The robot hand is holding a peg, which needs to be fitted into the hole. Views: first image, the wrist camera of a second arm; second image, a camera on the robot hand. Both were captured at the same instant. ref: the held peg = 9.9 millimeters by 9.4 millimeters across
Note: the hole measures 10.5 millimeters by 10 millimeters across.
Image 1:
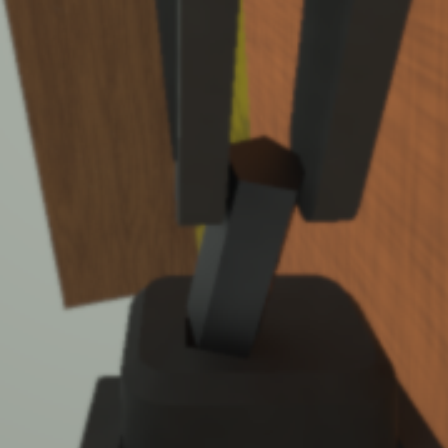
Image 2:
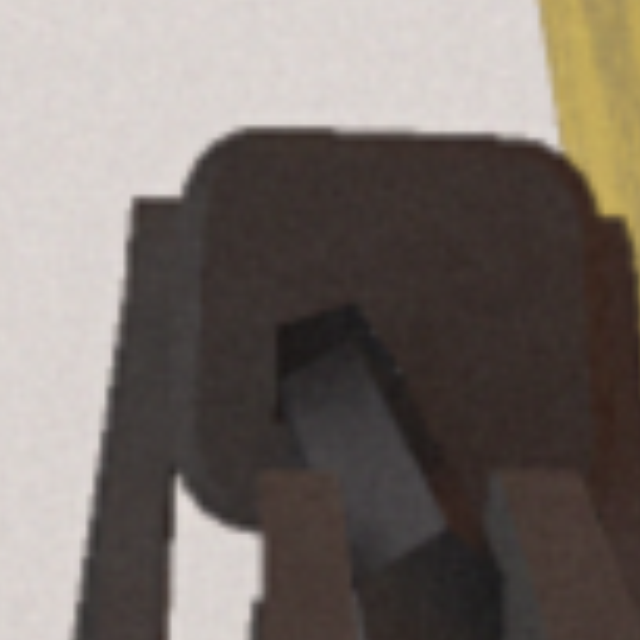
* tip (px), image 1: (223, 324)
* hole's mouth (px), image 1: (219, 331)
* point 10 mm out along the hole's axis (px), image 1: (218, 256)
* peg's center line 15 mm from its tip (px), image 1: (247, 234)
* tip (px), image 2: (341, 410)
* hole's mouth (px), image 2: (334, 376)
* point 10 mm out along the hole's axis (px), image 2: (340, 383)
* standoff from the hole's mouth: 2 mm
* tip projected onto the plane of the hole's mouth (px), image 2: (340, 408)
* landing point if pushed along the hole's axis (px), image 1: (224, 340)

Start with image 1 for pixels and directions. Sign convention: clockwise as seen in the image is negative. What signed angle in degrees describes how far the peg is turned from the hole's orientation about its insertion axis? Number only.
13

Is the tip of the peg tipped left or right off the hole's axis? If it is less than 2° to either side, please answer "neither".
left

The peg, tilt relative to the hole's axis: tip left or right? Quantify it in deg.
11° left

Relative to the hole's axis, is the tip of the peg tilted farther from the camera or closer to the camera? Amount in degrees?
20° farther

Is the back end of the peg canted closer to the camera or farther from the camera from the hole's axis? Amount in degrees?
20° closer

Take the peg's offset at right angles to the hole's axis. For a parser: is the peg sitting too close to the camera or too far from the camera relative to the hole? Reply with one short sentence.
It is too close to the camera.

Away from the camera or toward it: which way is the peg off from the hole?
toward
